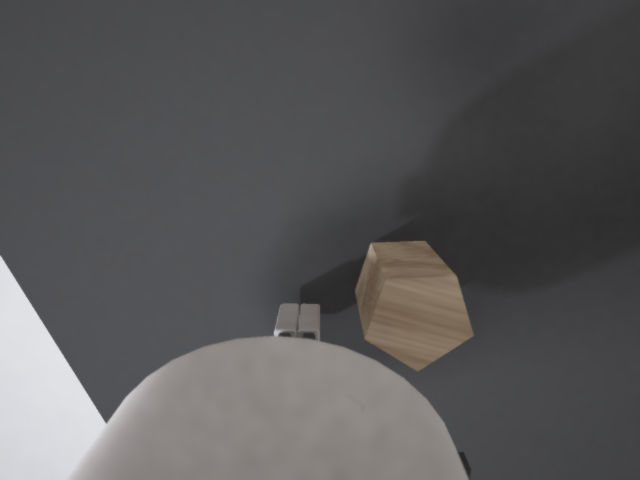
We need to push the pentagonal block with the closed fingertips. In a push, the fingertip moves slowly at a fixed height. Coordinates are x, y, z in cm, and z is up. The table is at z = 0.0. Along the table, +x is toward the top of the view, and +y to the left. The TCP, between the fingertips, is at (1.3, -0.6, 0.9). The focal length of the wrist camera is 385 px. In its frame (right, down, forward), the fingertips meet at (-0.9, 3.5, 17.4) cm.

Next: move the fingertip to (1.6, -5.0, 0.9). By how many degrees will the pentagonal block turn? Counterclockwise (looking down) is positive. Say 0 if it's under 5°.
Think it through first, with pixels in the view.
The push goes from (300, 317) to (399, 312).
In the view, it goes mostly right.
The center of mass is at (407, 296). Projected to the push's height, it's at (400, 283).
The push's line passes below the center of mass.
Pushing right, below the center of mass, turns it counterclockwise.
Answer: 26

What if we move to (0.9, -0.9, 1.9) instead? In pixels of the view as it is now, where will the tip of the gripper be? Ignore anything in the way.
(307, 338)

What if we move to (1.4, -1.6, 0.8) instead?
(323, 316)

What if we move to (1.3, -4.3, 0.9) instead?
(384, 318)

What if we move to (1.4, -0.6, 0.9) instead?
(300, 316)
